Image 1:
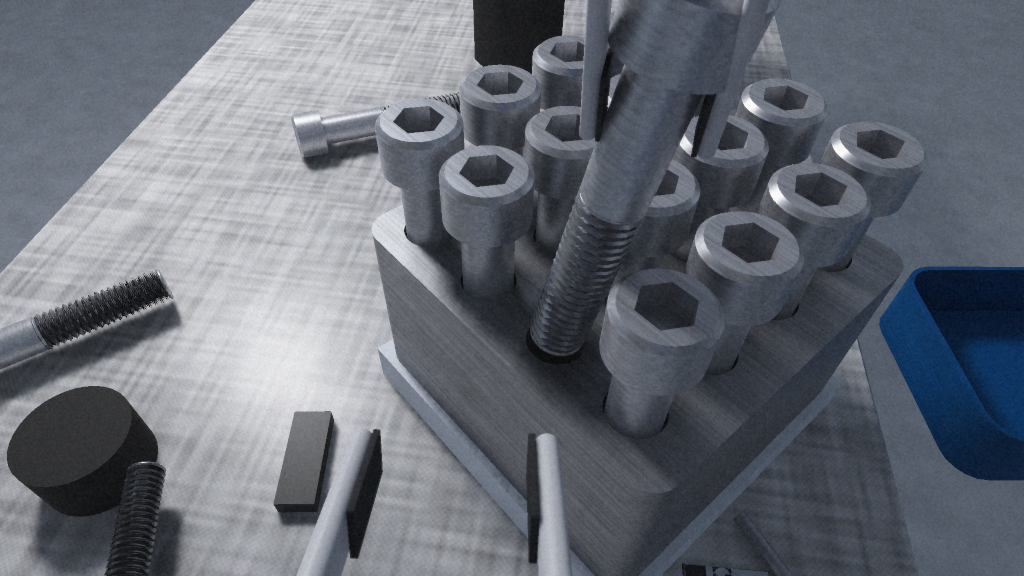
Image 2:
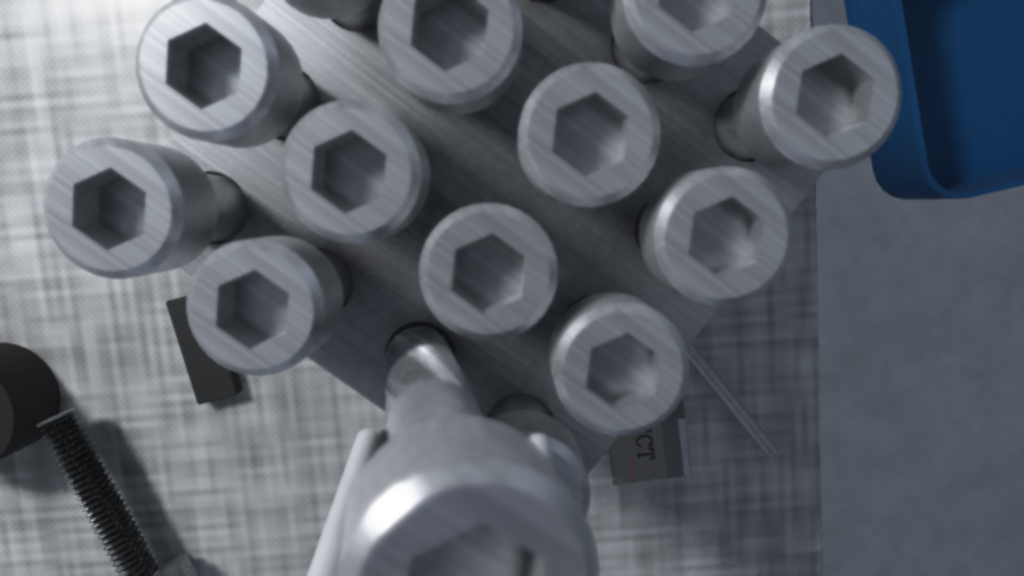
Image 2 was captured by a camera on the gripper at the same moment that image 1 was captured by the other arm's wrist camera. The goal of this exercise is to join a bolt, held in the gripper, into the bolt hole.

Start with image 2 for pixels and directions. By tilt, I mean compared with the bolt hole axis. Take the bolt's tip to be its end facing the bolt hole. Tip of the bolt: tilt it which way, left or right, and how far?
10° to the right
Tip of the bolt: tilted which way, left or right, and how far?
10° to the left
